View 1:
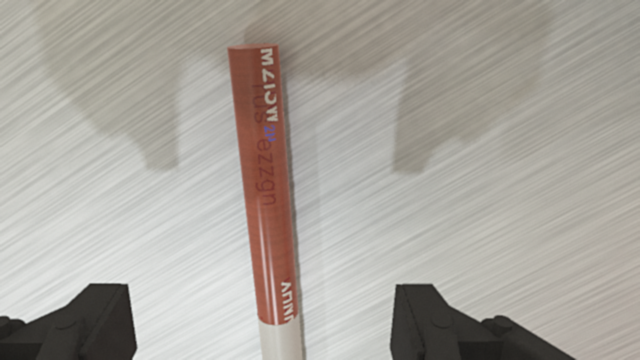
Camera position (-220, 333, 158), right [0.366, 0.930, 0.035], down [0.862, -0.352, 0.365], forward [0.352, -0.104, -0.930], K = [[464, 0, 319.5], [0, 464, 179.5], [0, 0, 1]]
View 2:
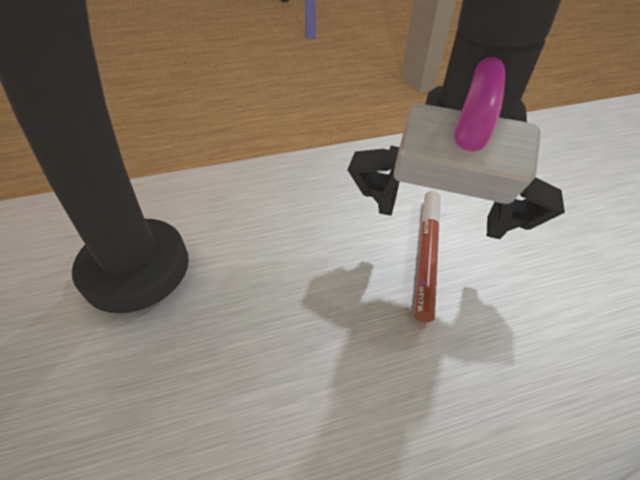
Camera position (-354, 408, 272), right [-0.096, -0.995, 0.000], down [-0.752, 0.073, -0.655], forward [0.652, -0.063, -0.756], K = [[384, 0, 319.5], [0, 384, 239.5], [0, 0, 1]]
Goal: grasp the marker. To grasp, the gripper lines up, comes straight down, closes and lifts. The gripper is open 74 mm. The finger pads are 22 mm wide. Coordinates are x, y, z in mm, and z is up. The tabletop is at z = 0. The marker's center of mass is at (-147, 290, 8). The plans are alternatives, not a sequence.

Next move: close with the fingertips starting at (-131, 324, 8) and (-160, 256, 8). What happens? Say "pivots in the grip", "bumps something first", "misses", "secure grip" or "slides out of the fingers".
secure grip

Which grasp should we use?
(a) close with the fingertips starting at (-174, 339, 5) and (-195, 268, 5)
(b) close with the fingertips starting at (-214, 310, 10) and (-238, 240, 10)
(a)

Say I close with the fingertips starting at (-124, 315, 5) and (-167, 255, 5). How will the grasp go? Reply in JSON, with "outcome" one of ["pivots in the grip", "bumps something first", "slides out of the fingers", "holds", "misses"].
{"outcome": "holds"}

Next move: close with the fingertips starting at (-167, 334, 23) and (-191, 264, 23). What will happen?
The fingers miss it, and close on air.

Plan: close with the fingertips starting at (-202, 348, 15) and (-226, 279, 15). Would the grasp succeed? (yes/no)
no

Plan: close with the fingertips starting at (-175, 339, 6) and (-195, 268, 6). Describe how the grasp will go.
It's held firmly, and lifts cleanly.

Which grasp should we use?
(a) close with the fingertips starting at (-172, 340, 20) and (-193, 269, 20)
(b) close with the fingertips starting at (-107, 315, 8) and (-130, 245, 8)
(b)

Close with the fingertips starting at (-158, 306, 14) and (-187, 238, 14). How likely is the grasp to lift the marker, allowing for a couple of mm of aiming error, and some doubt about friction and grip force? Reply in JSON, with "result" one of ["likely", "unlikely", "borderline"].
{"result": "unlikely"}

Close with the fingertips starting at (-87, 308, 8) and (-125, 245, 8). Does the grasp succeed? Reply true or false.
true
